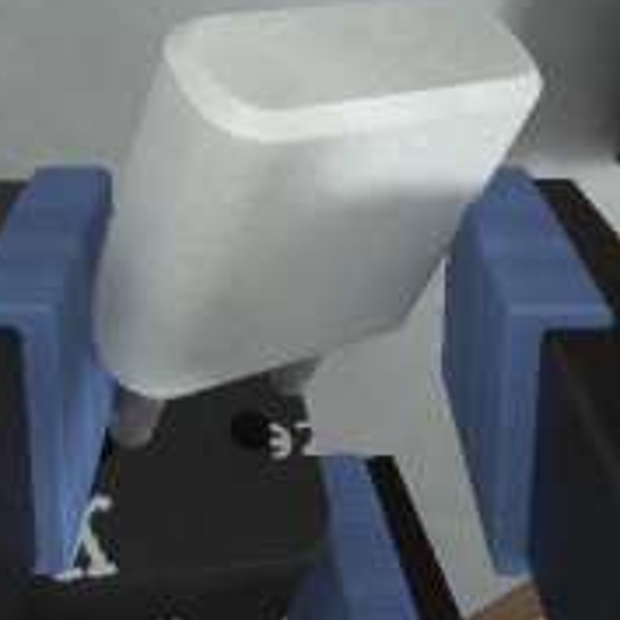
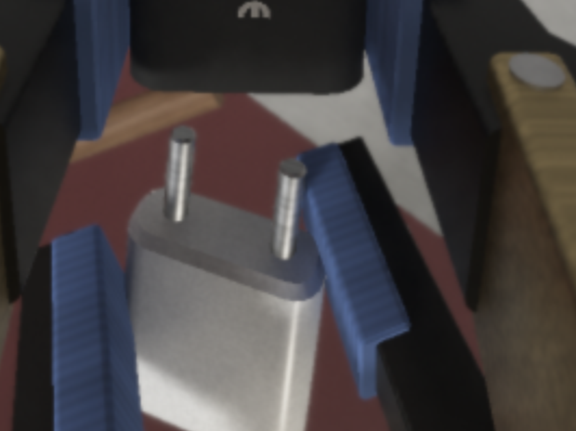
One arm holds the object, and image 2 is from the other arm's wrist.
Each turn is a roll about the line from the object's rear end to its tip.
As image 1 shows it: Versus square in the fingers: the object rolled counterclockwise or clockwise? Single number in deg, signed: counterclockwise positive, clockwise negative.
29
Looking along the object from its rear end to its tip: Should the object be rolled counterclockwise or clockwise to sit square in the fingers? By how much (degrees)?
clockwise, 29°
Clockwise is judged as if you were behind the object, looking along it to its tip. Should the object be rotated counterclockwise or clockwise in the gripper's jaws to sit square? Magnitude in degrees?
clockwise, 29°
